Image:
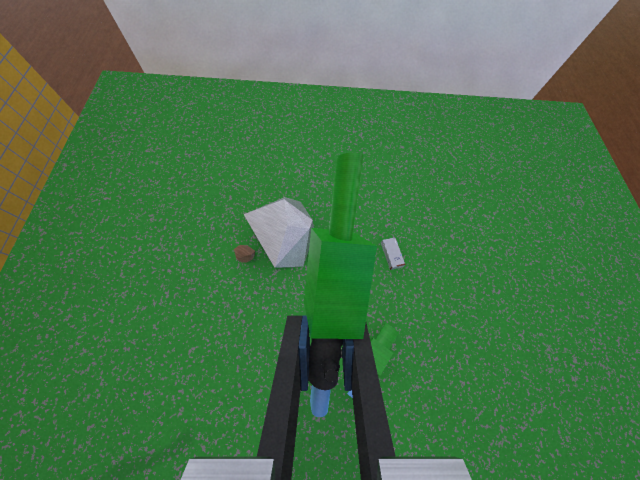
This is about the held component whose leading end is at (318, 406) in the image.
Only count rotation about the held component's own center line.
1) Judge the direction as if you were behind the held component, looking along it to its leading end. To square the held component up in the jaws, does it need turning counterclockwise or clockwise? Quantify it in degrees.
clockwise, 9 degrees
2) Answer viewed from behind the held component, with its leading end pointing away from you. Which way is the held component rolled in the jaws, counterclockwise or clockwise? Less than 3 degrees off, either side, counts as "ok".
counterclockwise
